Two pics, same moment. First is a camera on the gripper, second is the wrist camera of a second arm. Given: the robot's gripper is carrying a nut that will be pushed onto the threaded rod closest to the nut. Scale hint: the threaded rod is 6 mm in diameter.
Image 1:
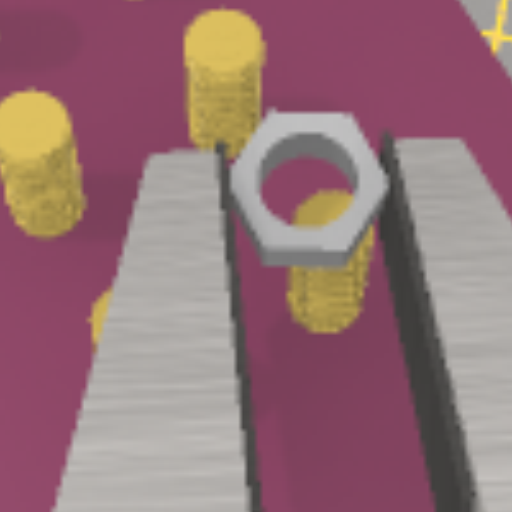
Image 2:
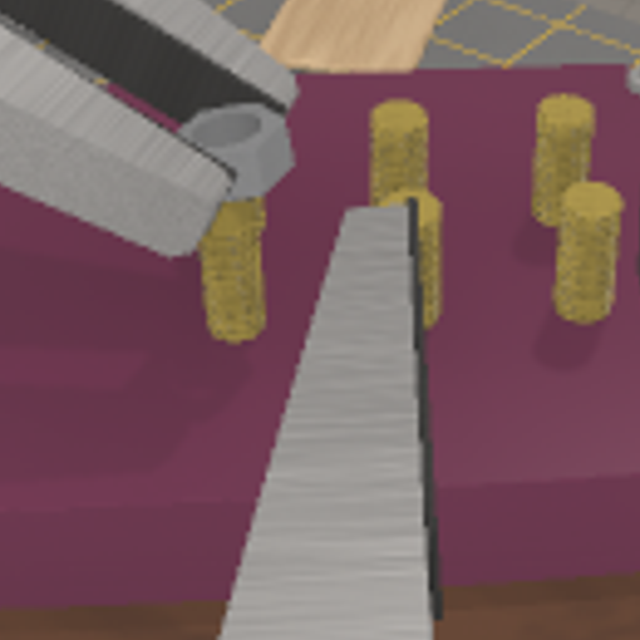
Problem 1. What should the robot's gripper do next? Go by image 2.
Swing the nut's rear end 7° to the right and 6° nearer to the camera, pivoting on its bottom. Shift the nut 1.3 mm to the left and 1.7 mm nearer to the camera. Then guide it straight on.
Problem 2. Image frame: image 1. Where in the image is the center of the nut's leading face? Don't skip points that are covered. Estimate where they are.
x=306, y=202
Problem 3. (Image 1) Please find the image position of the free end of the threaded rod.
x=334, y=225
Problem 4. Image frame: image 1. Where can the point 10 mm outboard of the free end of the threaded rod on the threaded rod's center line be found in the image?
x=342, y=159
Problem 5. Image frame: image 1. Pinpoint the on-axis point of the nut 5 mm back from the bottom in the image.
x=307, y=180
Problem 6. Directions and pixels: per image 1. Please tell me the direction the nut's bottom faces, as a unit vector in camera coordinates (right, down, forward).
[0.00, 0.25, 0.97]
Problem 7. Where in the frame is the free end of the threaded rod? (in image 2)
x=226, y=214
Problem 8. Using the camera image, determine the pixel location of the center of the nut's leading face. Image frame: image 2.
x=237, y=176
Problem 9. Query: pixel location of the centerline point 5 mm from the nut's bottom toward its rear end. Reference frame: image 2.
x=226, y=130
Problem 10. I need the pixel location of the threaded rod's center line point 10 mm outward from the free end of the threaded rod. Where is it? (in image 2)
x=218, y=126
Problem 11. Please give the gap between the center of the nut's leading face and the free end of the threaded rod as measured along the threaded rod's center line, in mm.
3.1
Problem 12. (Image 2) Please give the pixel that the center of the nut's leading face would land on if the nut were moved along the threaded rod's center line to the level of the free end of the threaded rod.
x=239, y=203
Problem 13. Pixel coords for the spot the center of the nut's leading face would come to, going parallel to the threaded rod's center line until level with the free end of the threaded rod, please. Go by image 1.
x=304, y=221
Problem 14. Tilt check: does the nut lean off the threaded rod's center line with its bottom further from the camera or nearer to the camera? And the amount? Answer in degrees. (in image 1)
10° further
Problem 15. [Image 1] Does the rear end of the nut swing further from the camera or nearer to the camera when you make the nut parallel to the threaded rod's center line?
Further
